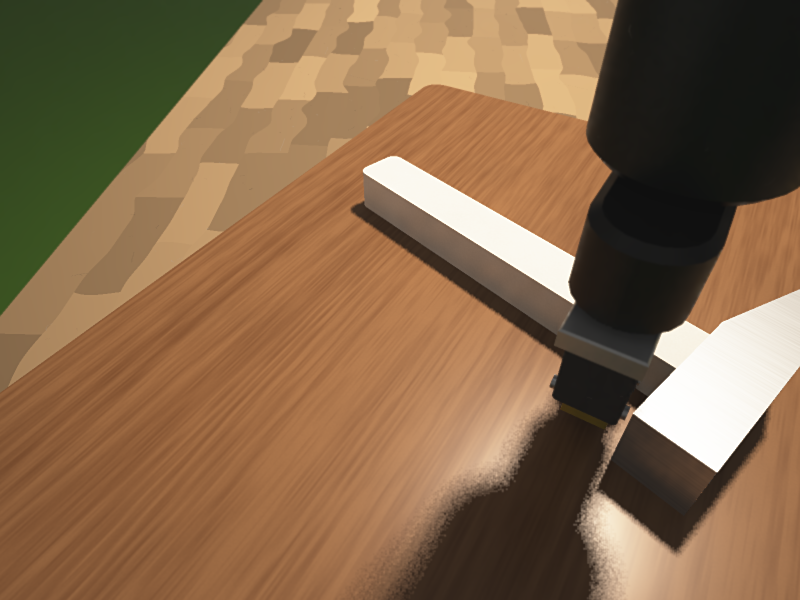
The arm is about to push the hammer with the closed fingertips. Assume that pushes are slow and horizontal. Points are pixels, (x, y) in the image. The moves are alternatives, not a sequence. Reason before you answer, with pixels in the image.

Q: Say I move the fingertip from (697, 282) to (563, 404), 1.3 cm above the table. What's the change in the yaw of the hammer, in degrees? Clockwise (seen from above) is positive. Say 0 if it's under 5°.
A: Center of mass: (694, 375)
Looking along the push, its line passes 2.5 cm right of the center of mass.
Pushing on the right turns it counterclockwise.
Answer: -64

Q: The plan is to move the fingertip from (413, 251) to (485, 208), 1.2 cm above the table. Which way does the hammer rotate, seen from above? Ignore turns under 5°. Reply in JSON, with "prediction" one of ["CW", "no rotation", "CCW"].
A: Center of mass: (694, 375)
Looking along the push, its line passes 12.4 cm left of the center of mass.
Pushing on the left turns it clockwise.
Answer: {"prediction": "CW"}

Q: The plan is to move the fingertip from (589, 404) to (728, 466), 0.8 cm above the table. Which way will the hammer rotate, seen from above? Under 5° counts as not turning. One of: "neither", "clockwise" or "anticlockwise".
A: Center of mass: (694, 375)
Looking along the push, its line passes 2.9 cm right of the center of mass.
Pushing on the right turns it counterclockwise.
Answer: anticlockwise

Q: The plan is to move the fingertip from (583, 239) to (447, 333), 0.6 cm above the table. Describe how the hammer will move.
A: Center of mass: (694, 375)
Looking along the push, its line passes 8.1 cm right of the center of mass.
Pushing on the right turns it counterclockwise.
Answer: It slides, and turns counterclockwise by about 40° (seen from above).
